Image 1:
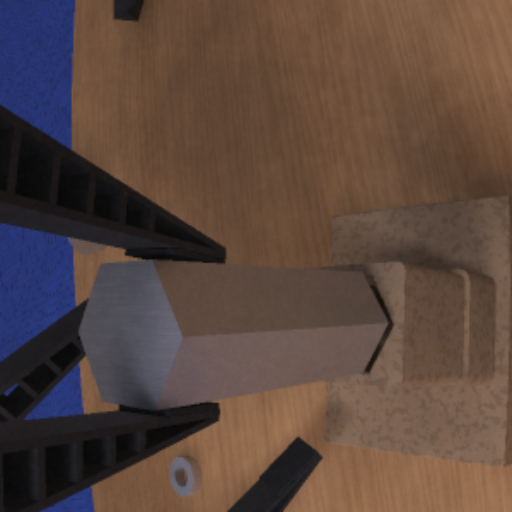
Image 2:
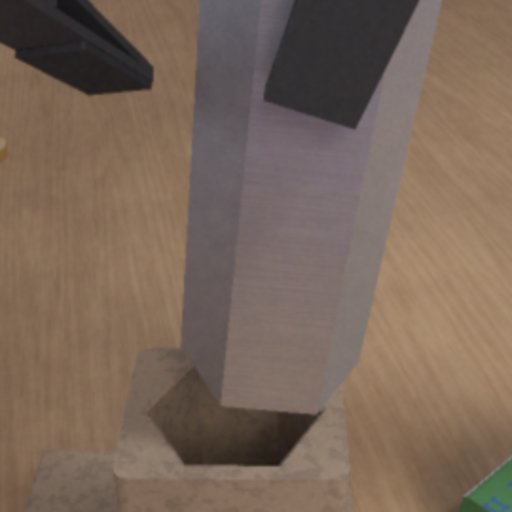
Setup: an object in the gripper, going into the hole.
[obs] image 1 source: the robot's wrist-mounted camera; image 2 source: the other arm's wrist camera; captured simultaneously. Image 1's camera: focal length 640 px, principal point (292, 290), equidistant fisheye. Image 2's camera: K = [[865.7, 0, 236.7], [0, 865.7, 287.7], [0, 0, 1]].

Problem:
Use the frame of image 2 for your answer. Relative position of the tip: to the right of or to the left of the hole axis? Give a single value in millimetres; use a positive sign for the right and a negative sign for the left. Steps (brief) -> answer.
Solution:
Tip at (269, 353), hole at (234, 407)
Gap along the axis ≈ 13.4 mm
Pushed straight in, it lands at (270, 407)
Its miss has a component of 35.7 px to the right
Scale that way ≈ 5.09 px/mm
Offset = 35.7 / 5.09 = 7.0 mm
Answer: 7.0
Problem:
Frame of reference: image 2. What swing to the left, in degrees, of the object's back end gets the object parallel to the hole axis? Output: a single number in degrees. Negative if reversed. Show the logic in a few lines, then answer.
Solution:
Tip at (269, 353)
30 mm back along its center line: (288, 221)
If it were straight, that would be at (269, 213)
The difference has a component of 19.1 px to the right
At about 5.97 px/mm, that's 19.1 / 5.97 = 3.2 mm
Its back end leans asin(3.2 / 30) = 6° that way, so its tip points to the left
Answer: 6
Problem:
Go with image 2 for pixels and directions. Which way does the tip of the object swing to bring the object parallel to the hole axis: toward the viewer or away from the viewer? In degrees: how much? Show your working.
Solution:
If it were straight, the object would be seen about 52° from end-on
It's seen about 48° from end-on
Its back end leans 52 - 48 = 4° toward the viewer, so its tip points away from the viewer
Answer: 4° toward
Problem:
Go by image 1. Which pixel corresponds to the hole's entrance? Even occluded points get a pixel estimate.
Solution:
(347, 324)
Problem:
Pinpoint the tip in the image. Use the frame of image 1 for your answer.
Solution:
(338, 322)
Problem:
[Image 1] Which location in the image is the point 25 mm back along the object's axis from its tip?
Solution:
(288, 325)
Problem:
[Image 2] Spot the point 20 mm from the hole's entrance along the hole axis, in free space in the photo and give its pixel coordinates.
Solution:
(231, 325)
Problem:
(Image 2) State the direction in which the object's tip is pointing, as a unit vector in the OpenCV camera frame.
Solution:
[-0.08, 0.78, 0.62]
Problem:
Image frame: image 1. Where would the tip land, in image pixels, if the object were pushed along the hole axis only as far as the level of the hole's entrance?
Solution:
(365, 323)
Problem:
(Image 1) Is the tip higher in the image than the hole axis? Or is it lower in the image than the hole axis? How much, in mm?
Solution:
0.4 mm higher
